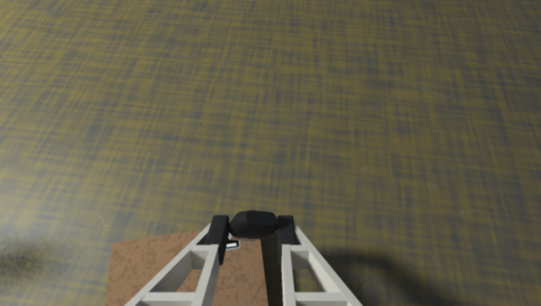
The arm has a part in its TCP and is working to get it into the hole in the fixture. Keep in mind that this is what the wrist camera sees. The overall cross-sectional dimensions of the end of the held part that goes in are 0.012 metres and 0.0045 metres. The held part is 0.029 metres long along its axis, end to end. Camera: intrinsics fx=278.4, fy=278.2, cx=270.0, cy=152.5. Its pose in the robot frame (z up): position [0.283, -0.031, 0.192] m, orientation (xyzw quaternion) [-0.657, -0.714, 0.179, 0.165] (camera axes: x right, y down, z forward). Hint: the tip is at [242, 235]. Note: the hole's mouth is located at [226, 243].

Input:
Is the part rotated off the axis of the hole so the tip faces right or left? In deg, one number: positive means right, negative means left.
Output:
-19

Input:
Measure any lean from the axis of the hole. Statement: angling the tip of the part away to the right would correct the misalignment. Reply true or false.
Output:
true

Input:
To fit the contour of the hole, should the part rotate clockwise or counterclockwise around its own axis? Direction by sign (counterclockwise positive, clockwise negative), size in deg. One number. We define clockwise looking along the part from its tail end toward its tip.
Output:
8

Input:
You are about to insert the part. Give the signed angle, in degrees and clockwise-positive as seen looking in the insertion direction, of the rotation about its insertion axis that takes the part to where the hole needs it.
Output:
-8°

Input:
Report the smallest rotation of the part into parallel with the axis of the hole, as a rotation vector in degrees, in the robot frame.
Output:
[19, 3, 0]

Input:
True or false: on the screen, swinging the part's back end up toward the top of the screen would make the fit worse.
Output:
True

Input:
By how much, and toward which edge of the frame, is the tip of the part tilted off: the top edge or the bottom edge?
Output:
2° toward the bottom edge

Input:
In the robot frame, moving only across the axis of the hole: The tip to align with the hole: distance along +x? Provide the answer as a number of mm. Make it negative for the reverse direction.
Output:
2.0

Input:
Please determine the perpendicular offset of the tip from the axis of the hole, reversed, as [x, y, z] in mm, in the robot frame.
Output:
[2.0, -8.8, 0.0]

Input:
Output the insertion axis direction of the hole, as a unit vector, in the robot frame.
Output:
[0.00, 0.00, -1.00]

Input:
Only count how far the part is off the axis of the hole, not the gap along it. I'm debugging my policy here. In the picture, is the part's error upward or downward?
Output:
Upward

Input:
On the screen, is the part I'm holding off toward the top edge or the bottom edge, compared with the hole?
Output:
top

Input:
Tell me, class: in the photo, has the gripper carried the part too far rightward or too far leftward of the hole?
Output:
It has carried it too far rightward.

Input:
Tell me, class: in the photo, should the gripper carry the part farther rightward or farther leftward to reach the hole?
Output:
It should carry it farther leftward.
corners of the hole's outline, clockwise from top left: [213, 240], [238, 236], [239, 246], [213, 250]
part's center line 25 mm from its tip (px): [258, 220]
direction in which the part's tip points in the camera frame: [-0.32, 0.47, 0.82]
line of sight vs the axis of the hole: 13°

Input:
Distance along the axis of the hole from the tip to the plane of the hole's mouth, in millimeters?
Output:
Unclear when looking along the axis: roughly 7 to 23 mm. A side view would help.
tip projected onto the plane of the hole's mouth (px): [244, 240]
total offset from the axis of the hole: 9.0 mm
